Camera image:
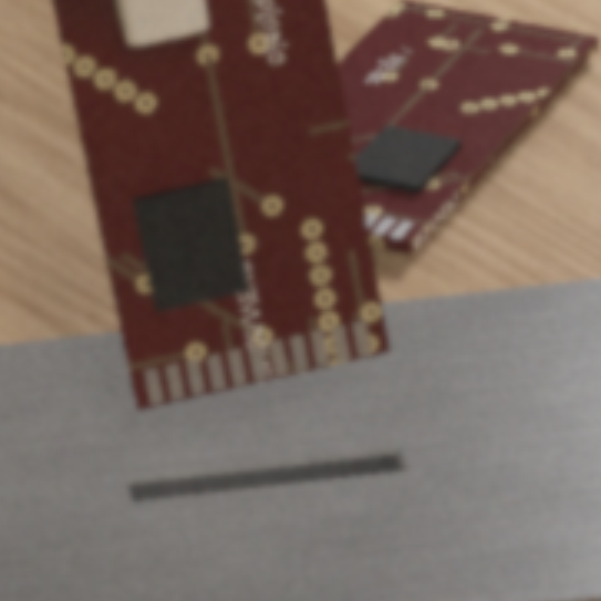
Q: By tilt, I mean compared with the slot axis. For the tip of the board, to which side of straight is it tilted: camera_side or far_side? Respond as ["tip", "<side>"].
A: ["tip", "camera_side"]

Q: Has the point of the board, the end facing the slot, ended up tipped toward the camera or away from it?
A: Toward the camera

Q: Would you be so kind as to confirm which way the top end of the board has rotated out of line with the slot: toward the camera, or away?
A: Away

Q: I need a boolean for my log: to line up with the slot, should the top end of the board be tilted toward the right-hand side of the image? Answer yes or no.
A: yes

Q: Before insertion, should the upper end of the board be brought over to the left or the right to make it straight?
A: right

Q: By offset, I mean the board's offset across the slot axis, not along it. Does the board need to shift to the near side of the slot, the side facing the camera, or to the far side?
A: far

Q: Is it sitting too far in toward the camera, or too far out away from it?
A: Too far in toward the camera
